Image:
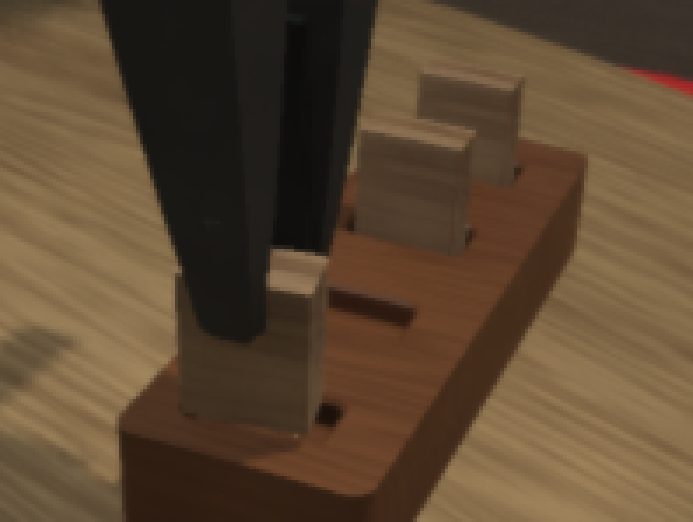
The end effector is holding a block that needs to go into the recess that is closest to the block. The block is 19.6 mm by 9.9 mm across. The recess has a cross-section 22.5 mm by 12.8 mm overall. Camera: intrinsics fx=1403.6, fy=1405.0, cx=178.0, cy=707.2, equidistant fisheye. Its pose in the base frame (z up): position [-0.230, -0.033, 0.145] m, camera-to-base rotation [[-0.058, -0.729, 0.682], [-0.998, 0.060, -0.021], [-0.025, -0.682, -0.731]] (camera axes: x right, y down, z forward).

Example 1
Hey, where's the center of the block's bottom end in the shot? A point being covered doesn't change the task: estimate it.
[251, 404]
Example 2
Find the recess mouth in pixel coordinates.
[263, 407]
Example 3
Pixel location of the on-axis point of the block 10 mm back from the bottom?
[251, 351]
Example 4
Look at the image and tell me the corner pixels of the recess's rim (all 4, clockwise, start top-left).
[215, 369], [347, 404], [314, 449], [178, 411]
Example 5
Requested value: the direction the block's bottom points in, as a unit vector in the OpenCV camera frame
[0.04, 0.62, 0.79]
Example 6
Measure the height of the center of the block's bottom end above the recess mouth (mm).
2.7 mm
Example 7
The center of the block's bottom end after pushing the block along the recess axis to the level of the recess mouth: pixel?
[251, 419]
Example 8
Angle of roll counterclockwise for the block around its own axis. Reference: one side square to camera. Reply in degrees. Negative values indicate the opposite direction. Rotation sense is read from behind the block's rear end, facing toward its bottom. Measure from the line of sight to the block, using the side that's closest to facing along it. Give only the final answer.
-16
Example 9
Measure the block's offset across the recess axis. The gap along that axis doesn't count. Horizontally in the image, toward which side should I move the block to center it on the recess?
The right.
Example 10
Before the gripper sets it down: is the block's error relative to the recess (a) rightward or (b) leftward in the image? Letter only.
b
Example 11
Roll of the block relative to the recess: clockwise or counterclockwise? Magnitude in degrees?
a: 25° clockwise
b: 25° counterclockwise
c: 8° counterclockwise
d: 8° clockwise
c
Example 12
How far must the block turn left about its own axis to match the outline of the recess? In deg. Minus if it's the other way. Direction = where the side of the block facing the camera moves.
8
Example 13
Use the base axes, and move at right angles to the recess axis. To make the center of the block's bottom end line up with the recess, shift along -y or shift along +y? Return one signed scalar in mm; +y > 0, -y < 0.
-2.0
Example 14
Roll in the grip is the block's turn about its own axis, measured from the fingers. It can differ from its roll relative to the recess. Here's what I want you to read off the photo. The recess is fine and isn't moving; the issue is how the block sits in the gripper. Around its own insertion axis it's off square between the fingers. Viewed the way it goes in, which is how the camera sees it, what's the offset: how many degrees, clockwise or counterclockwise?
12 degrees counterclockwise
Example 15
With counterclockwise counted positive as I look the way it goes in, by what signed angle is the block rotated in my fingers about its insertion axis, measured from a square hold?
12°
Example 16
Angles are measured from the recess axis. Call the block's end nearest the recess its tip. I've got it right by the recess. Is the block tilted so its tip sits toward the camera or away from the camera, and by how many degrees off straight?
Tip away from the camera, 5°
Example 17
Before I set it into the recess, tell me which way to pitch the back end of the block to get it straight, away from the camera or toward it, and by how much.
Away from the camera by 5°
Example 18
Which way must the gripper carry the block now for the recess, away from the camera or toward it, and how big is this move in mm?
Away from the camera, 3.2 mm.
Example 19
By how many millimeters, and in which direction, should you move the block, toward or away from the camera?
3.2 mm away from the camera
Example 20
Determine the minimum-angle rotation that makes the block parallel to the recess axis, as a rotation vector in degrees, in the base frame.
[1, 5, 0]
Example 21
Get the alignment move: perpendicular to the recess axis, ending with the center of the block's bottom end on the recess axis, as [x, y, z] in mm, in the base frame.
[3.0, -2.0, 0.0]
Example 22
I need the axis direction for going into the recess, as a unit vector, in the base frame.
[0.00, 0.00, -1.00]
